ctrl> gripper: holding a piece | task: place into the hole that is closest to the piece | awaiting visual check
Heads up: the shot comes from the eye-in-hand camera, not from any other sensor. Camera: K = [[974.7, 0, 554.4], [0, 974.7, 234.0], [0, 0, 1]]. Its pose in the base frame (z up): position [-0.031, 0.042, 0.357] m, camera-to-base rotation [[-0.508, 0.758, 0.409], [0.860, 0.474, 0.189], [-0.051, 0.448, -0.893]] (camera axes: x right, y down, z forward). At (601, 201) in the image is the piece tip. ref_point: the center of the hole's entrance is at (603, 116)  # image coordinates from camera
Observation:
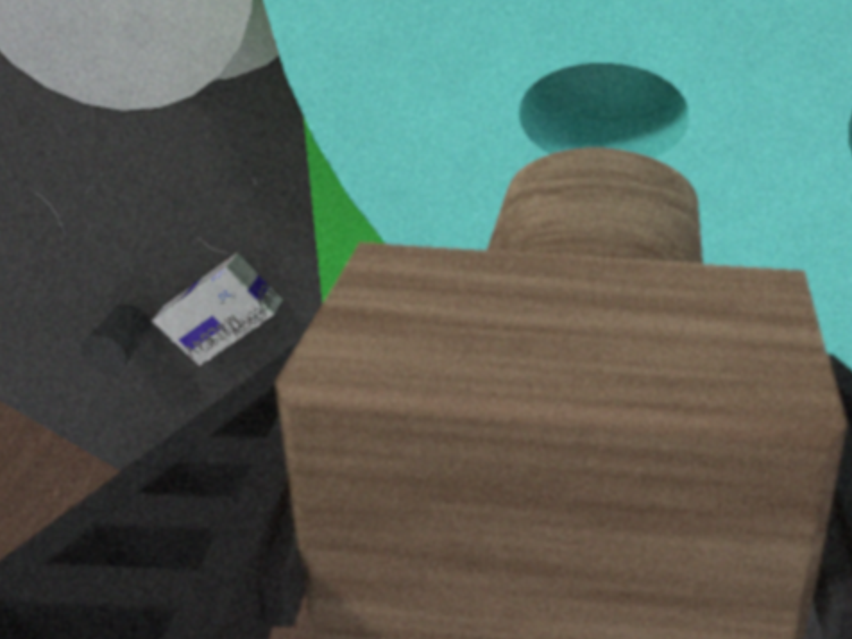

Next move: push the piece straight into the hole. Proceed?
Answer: Not yet. Tilt the piece's rear end 3 degrees right, pivoting on its leading end. Move the piece 2.3 mm away from the camera. Then push it straight in.

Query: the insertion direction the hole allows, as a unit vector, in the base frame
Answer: [0.00, 0.00, -1.00]

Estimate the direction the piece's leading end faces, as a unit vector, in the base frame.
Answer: [-0.03, 0.04, -1.00]

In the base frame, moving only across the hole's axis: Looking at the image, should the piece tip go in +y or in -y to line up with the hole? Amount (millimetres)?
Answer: +y, 1.2 mm

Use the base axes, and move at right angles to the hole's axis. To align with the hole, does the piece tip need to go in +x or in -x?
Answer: +x

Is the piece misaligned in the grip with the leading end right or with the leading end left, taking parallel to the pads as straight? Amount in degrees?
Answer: right, 4 degrees

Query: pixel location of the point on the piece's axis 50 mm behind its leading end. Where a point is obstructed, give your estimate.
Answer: (570, 445)

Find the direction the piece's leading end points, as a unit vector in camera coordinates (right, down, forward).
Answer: [0.10, -0.45, 0.89]

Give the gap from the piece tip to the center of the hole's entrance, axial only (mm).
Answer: 39.7 mm

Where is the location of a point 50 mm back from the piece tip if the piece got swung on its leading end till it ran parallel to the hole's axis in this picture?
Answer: (597, 442)

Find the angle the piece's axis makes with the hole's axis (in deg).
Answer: 3 degrees
